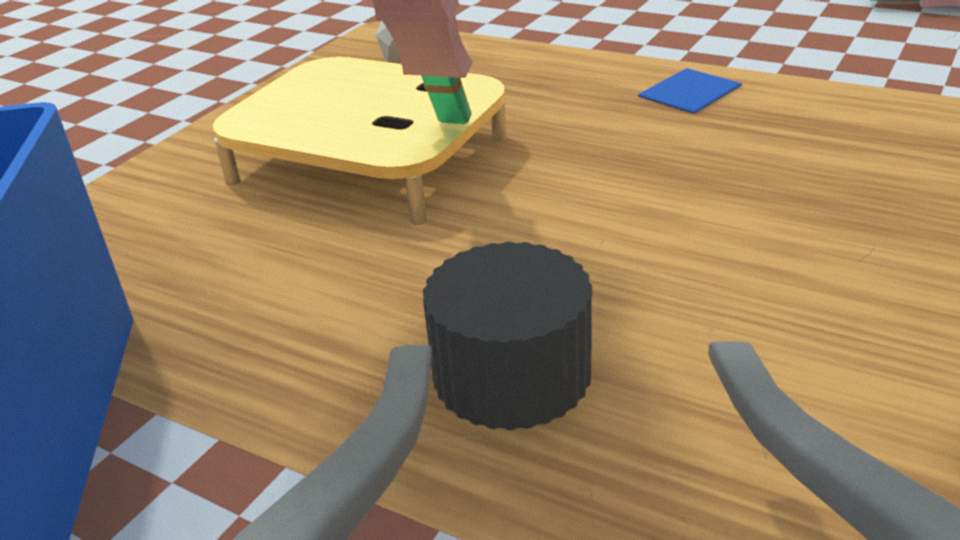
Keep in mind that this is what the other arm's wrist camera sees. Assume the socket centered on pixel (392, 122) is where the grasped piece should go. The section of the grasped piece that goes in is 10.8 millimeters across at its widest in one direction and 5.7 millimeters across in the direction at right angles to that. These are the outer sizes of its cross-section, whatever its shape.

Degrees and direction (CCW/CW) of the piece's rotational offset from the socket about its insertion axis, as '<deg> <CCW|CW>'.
5 CCW
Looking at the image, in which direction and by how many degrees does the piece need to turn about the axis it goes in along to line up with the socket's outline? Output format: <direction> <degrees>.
clockwise 5
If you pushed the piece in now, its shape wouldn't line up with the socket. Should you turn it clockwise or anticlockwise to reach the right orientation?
Turn it clockwise.
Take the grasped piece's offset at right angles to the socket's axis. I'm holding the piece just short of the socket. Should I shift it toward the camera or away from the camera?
I should shift it away from the camera.
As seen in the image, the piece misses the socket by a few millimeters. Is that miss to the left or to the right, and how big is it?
To the right, 19.3 mm
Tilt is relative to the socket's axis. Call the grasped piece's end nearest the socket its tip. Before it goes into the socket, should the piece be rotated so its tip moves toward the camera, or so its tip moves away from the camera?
It should be rotated so its tip moves toward the camera.
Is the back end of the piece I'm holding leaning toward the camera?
Yes.
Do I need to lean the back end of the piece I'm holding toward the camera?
No.
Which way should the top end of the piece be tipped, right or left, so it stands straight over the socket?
It should be tipped right.
